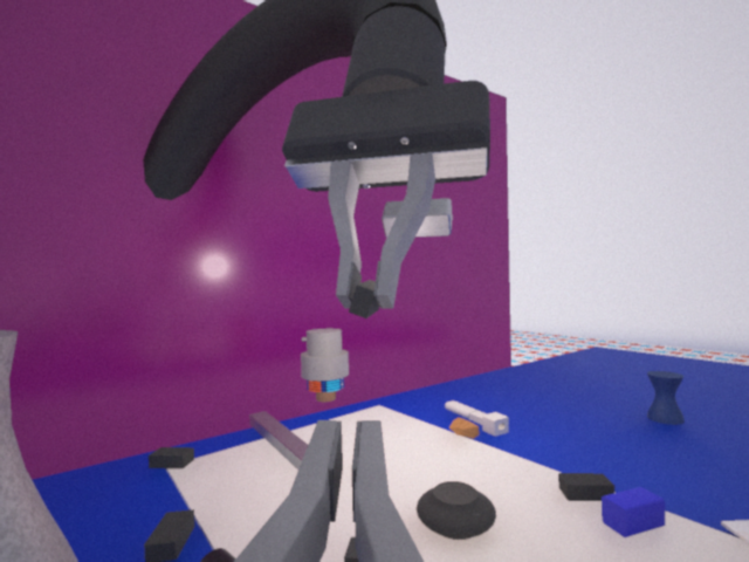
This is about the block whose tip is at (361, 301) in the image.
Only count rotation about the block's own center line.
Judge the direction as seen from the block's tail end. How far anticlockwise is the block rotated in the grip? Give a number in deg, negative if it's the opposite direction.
+20

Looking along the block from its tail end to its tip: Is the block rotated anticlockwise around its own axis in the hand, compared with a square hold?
yes
